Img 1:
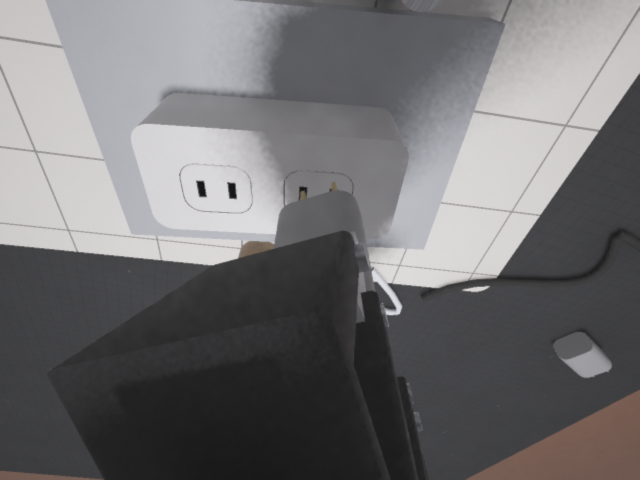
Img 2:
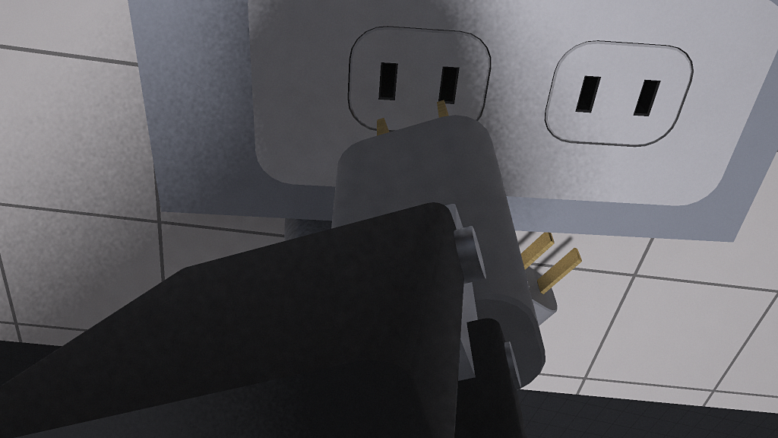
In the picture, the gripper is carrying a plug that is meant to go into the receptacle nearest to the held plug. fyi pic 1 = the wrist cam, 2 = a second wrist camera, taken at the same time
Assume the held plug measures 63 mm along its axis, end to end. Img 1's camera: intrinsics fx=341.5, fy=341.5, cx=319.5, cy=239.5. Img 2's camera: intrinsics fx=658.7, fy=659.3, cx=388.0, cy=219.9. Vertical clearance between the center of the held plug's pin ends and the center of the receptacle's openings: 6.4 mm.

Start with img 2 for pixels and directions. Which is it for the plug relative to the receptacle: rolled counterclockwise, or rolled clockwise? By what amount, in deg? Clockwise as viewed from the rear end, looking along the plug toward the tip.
counterclockwise, 22°

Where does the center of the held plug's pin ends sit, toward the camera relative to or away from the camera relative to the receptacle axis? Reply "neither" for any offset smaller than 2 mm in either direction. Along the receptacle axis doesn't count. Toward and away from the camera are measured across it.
away

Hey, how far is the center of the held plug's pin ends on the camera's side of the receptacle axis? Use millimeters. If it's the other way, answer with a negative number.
-5.5

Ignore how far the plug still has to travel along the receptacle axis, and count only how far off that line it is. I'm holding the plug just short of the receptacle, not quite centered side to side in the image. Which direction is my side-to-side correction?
Rightward.

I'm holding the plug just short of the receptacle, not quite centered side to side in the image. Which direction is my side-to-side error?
Leftward.

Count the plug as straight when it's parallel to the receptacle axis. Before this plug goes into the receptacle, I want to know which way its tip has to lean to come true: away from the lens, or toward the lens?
Away from the lens

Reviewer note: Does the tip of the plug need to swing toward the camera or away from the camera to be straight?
The tip needs to swing 2° away from the camera.

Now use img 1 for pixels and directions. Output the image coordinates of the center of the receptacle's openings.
[317, 196]

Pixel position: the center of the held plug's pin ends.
[320, 192]

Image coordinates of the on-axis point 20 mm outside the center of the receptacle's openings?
[317, 224]

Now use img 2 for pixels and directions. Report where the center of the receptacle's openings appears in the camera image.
[418, 83]

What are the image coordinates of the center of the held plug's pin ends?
[414, 121]

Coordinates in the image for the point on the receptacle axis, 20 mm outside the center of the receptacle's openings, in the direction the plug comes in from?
[423, 129]

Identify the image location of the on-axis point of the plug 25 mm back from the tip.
[419, 192]

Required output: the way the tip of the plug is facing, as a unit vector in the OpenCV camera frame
[-0.01, -0.62, 0.79]

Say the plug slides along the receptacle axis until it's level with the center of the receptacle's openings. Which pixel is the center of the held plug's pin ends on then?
[413, 108]

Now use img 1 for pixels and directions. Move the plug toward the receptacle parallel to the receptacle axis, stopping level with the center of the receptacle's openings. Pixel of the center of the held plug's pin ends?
[320, 184]

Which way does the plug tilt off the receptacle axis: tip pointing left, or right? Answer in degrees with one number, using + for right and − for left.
0
